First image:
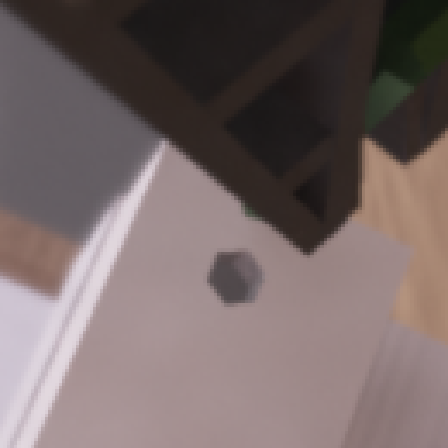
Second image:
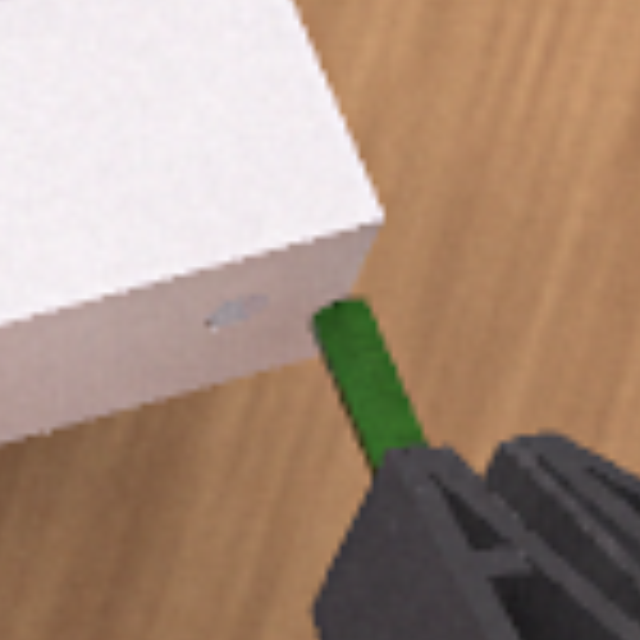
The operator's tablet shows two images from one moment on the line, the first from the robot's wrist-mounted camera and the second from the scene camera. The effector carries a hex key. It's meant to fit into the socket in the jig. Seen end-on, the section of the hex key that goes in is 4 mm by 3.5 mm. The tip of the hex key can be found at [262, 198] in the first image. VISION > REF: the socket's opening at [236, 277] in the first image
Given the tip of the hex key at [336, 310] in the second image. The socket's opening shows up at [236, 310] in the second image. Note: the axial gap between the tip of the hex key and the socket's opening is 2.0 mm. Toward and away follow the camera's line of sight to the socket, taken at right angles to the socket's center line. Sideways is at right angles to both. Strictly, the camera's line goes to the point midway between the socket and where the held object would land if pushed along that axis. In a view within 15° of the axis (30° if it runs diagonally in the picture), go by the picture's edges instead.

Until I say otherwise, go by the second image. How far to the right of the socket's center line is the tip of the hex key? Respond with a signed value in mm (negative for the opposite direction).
5.6
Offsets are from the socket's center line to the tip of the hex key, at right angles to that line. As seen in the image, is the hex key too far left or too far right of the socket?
Too far right
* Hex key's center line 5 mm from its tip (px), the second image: [366, 381]
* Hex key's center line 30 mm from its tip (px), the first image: [397, 60]
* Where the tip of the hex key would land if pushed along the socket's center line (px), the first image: [255, 205]
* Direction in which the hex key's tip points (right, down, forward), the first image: [-0.27, 0.21, 0.94]
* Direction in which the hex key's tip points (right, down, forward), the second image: [-0.27, -0.88, 0.39]
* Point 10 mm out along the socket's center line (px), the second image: [296, 454]
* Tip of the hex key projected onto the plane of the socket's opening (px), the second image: [325, 282]
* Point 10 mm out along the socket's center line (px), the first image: [271, 247]
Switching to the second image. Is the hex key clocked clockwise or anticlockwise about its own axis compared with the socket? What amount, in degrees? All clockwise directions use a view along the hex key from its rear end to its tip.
Clockwise, 22.4 degrees
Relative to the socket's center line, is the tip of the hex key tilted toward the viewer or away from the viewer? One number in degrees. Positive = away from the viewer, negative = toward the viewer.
0.5
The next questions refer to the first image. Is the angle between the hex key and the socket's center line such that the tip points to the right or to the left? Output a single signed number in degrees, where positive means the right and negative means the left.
0.5
